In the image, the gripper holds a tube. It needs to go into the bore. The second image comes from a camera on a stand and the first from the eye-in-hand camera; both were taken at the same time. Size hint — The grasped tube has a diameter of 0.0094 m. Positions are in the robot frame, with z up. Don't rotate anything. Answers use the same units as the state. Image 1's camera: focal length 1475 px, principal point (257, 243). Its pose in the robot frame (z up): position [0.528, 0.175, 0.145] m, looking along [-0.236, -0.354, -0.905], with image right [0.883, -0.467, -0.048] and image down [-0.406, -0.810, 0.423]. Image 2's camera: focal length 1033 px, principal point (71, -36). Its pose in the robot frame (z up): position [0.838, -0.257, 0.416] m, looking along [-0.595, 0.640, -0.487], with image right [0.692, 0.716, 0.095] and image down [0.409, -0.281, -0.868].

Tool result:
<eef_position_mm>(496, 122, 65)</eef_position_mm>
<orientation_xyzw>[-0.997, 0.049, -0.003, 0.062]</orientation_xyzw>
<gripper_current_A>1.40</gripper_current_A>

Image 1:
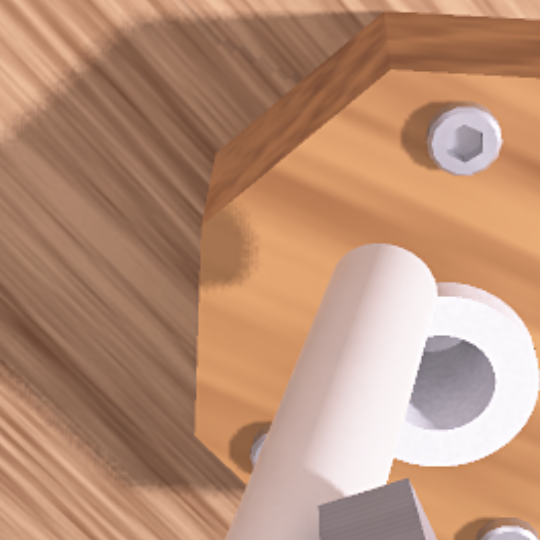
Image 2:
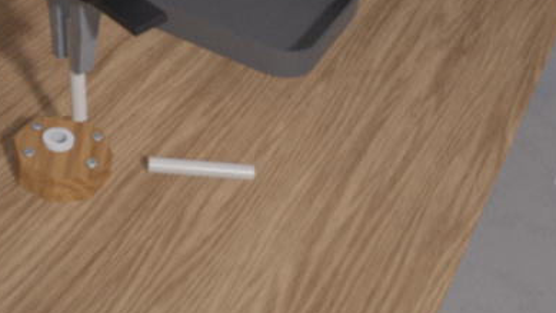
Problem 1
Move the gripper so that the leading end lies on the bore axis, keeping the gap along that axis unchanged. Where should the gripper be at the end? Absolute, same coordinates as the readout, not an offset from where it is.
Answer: (495, 107, 65)

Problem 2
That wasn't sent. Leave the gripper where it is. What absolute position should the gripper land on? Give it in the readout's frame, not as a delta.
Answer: (496, 122, 65)
